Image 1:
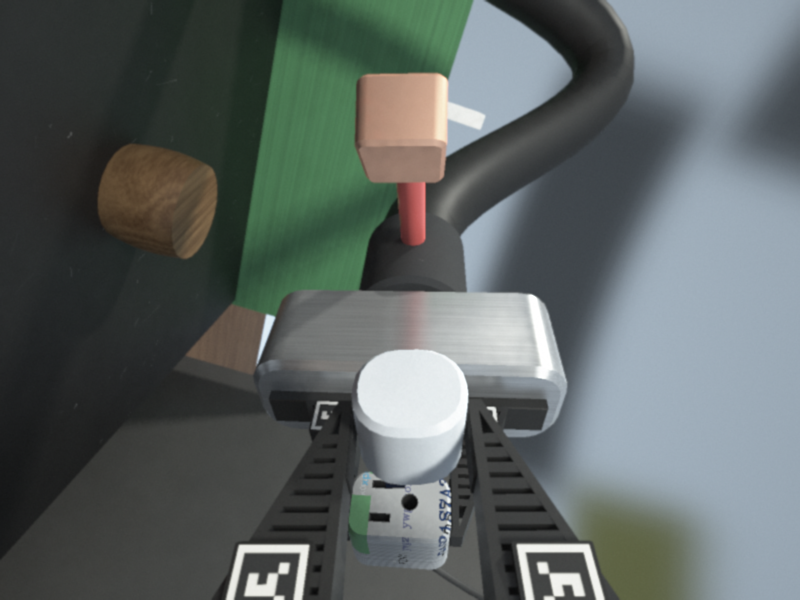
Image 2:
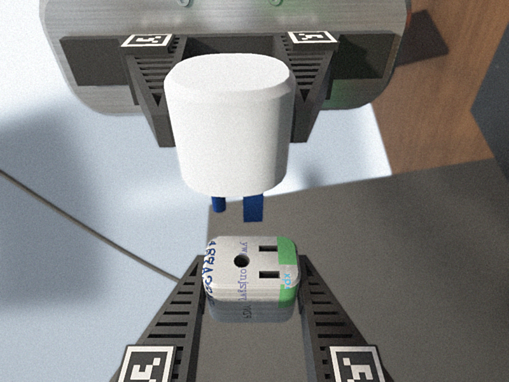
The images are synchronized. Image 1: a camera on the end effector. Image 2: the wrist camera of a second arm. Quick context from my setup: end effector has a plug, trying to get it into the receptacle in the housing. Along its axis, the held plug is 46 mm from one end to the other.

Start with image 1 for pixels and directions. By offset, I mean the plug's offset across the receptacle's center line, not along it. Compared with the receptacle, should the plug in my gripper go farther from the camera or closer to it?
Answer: It should go farther from the camera.
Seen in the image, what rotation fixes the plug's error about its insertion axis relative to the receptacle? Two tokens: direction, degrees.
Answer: clockwise 4
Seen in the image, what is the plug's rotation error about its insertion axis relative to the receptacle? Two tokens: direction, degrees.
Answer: anticlockwise 4
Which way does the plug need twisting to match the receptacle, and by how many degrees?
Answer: Clockwise, 4°
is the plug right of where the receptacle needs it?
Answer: yes
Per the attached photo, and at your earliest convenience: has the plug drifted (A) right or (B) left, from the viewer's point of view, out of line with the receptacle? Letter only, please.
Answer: A
